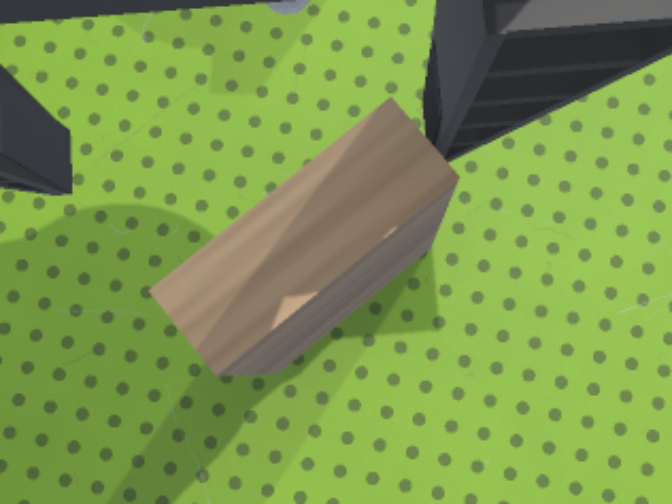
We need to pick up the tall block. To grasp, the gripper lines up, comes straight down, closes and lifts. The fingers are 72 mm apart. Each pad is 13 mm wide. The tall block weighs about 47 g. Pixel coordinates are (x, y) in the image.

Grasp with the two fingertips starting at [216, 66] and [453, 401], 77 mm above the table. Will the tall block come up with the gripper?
Yes.
